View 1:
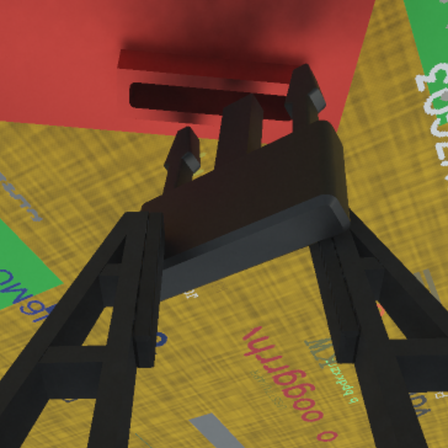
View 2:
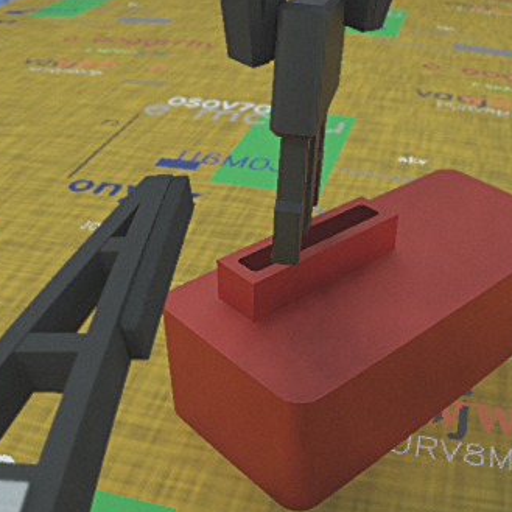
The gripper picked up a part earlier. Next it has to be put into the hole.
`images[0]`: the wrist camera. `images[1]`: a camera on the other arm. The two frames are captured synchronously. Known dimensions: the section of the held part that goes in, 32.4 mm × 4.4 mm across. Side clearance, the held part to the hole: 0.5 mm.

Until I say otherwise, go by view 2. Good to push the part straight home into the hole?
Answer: Not yet. Tilt the part's rear end 3° to the left and 5° toward the viewer, pivoting on its leading end. Roll it 38° clockwise, as seen from its rear end. Shift the part 3.0 mm to the right and 5.1 mm away from the viewer. Then slide it straight in.
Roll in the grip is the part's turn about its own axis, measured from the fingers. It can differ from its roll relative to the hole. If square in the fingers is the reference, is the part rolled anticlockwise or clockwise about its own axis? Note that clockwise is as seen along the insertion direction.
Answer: anticlockwise
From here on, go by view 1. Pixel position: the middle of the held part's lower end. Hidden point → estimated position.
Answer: (243, 108)
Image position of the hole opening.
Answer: (213, 102)
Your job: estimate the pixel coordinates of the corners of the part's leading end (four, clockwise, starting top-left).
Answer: (175, 131), (307, 62), (317, 82), (187, 148)
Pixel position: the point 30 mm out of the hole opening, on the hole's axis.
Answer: (216, 192)
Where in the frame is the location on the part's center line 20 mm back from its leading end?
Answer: (236, 168)
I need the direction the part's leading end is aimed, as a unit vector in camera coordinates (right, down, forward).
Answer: [0.11, -0.73, 0.68]
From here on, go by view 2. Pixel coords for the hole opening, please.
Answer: (312, 235)
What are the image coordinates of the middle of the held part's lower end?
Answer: (297, 229)
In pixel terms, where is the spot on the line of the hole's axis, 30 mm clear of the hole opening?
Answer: (318, 86)
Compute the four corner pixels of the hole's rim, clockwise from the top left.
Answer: (235, 260), (361, 203), (381, 213), (255, 273)
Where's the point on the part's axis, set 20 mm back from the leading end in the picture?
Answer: (306, 124)
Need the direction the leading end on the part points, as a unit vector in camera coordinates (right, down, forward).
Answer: [-0.11, 0.88, 0.47]
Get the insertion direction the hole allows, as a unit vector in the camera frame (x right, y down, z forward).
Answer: [-0.06, 0.83, 0.55]
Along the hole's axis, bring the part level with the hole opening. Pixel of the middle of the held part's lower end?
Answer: (296, 248)
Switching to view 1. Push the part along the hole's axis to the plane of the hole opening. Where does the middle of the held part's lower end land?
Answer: (242, 97)
